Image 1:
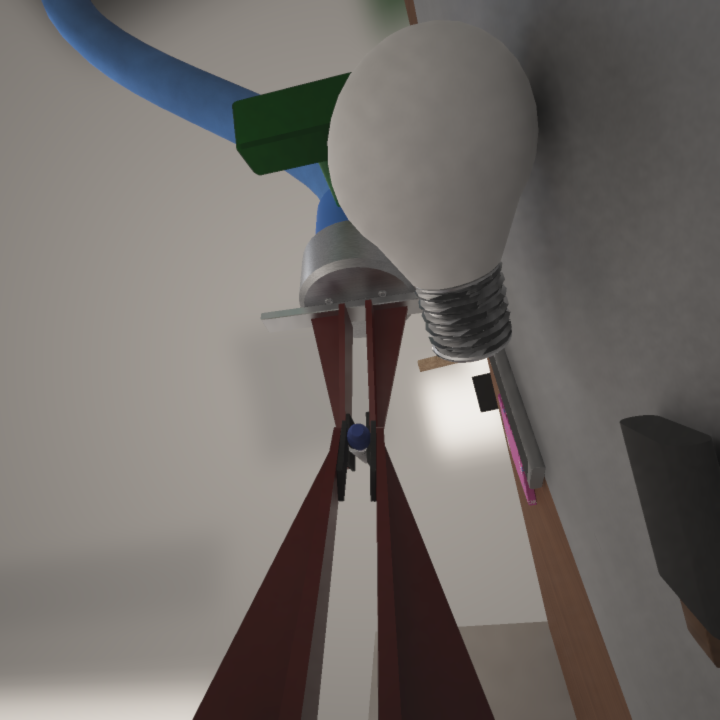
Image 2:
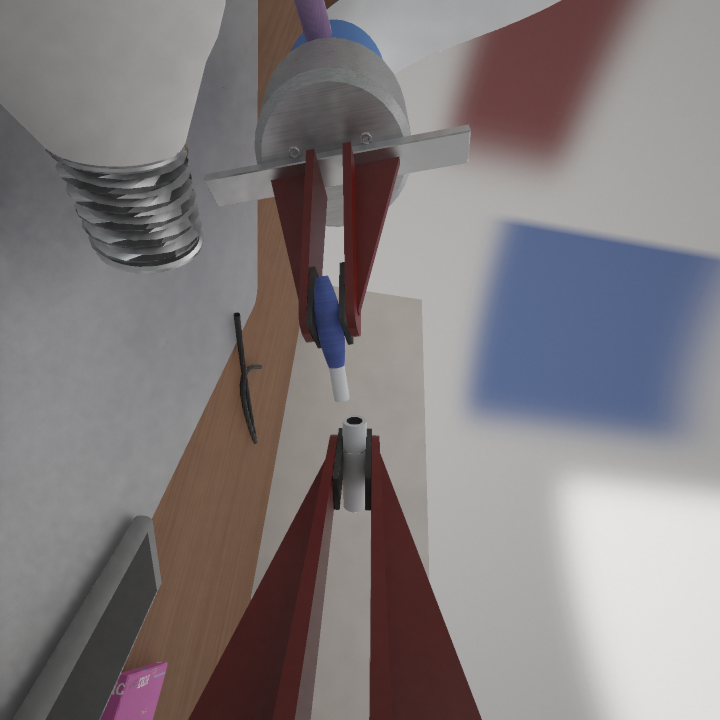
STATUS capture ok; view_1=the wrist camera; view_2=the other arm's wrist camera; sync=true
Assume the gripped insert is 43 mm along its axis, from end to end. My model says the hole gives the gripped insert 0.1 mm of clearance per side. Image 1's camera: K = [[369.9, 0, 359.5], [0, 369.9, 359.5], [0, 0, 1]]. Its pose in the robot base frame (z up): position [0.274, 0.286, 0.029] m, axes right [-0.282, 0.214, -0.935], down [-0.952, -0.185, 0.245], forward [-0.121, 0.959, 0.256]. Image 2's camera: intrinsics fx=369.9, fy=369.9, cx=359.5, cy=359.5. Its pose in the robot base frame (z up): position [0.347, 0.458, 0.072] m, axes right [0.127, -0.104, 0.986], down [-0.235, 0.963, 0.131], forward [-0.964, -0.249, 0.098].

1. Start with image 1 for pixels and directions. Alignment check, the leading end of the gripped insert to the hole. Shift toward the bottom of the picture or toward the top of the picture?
Up
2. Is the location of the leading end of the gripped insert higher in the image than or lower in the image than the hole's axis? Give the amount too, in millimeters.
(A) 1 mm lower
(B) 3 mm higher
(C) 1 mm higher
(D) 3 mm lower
D
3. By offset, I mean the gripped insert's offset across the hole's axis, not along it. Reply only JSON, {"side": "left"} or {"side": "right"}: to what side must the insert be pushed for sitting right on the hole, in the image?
{"side": "left"}
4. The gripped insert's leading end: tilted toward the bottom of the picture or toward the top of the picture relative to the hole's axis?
Up
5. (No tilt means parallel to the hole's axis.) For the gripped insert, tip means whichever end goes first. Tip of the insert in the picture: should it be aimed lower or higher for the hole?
lower
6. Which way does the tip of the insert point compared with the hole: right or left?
Left
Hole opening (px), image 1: (354, 442)
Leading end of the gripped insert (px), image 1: (361, 446)
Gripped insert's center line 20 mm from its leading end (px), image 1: (359, 439)
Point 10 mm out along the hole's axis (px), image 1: (349, 438)
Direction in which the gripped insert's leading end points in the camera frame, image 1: [0.04, 0.34, 0.94]
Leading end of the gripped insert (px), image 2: (342, 399)
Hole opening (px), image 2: (354, 420)
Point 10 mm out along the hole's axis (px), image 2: (354, 394)
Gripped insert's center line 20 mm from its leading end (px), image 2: (333, 345)
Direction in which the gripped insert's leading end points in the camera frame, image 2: [0.14, 0.96, 0.25]
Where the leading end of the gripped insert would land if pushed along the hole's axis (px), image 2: (342, 416)
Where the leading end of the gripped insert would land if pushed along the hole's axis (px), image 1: (364, 448)
